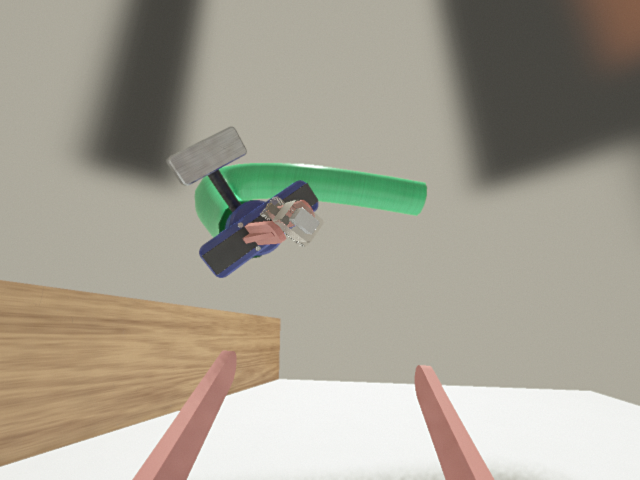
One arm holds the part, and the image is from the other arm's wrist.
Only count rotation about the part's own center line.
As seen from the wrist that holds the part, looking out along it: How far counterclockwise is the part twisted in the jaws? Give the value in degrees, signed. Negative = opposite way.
-18
